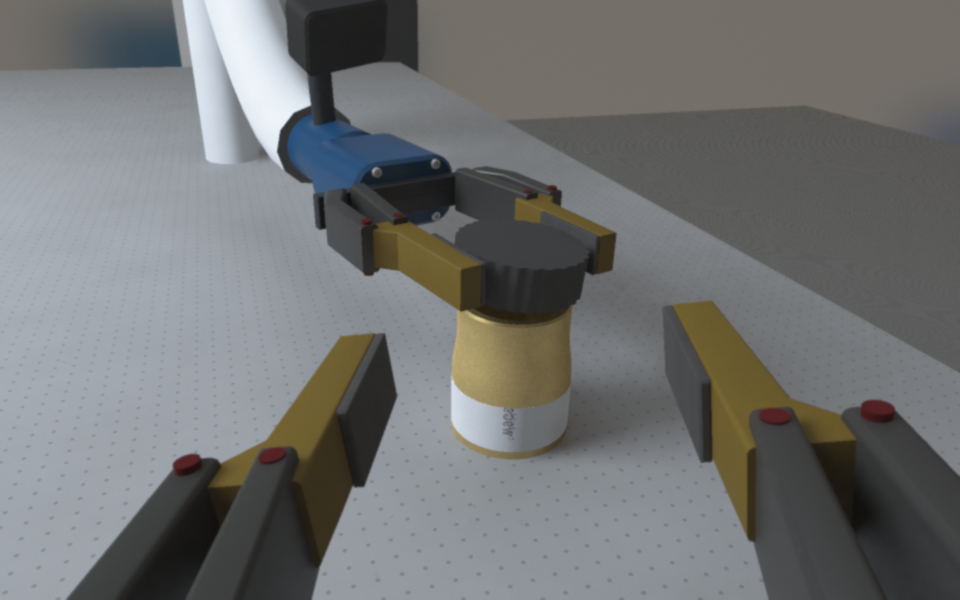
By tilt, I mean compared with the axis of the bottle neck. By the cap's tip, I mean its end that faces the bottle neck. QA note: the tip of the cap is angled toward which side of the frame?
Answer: Left
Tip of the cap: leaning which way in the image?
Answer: Left
